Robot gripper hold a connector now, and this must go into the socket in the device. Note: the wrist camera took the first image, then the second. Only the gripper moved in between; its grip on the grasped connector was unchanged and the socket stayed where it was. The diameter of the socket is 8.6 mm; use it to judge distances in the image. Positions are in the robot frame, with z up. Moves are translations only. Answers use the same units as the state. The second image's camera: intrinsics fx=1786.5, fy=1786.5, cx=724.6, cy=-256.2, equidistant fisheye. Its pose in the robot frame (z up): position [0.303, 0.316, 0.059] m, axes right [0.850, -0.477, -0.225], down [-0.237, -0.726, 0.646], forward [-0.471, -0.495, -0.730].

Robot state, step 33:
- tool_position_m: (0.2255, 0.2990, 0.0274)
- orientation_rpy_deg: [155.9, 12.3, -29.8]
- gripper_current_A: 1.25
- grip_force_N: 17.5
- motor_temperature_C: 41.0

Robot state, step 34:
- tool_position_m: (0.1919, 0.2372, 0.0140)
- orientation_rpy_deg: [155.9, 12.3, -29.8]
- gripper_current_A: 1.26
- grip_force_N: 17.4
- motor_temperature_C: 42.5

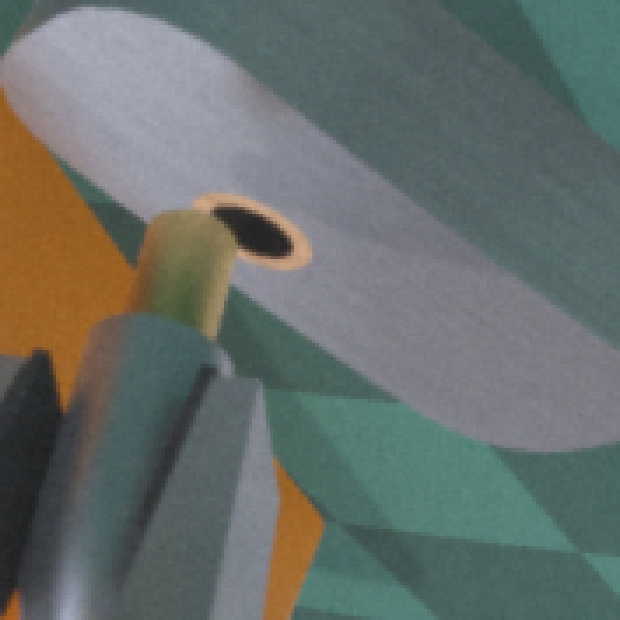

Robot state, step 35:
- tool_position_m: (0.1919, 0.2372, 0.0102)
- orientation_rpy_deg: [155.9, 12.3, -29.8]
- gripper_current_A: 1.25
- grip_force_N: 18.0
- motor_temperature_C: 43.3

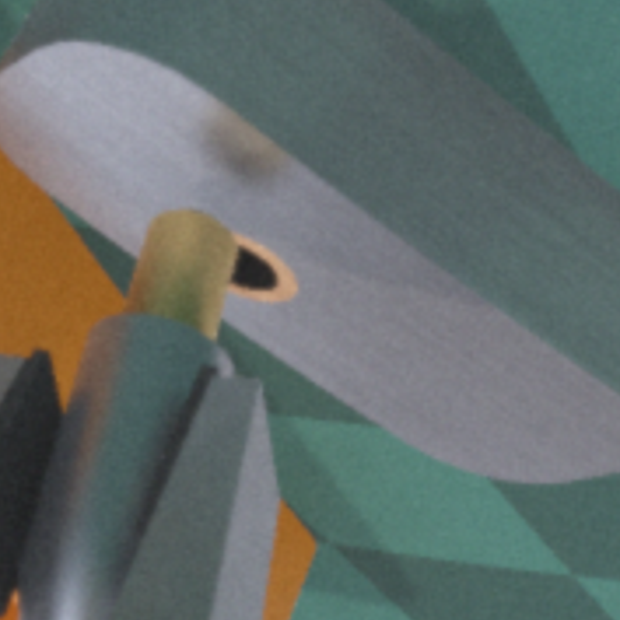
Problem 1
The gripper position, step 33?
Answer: (0.2255, 0.2990, 0.0274)

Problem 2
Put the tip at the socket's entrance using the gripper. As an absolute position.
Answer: (0.1863, 0.2275, 0.0067)
